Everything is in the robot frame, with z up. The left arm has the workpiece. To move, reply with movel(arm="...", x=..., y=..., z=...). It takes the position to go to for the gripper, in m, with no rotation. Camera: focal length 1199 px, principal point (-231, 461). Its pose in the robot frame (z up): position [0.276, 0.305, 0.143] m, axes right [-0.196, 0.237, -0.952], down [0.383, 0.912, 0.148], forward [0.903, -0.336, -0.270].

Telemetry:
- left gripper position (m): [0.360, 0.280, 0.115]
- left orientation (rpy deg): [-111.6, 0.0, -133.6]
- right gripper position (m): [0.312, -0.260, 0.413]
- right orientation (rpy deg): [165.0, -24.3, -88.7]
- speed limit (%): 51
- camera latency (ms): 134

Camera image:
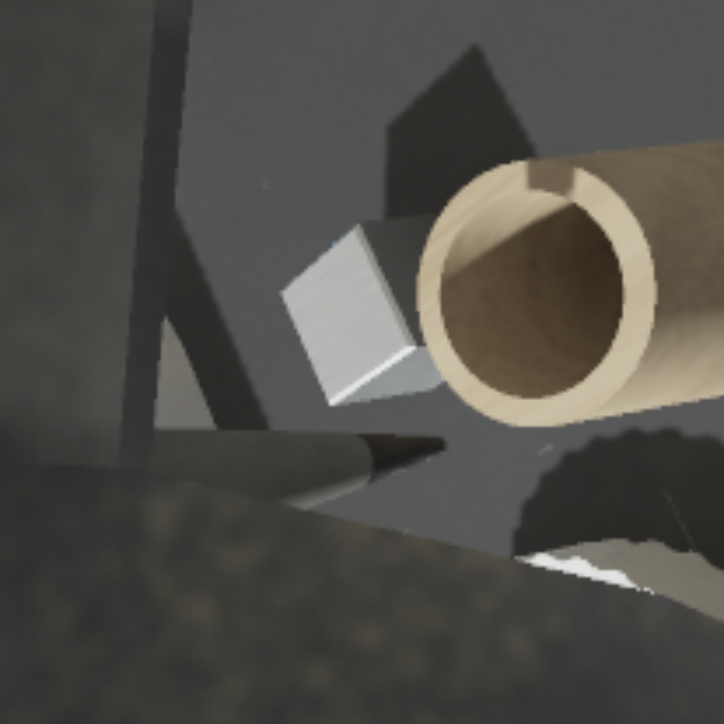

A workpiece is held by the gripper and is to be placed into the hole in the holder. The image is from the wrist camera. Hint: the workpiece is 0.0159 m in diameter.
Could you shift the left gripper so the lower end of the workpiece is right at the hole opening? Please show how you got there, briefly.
Now at [0.360, 0.280, 0.115]
Move by [-0.006, -0.010, -0.010]
x: 0.360 - 0.006 = 0.354
y: 0.280 - 0.010 = 0.270
z: 0.115 - 0.010 = 0.105
So: movel(arm="left", x=0.354, y=0.270, z=0.105)
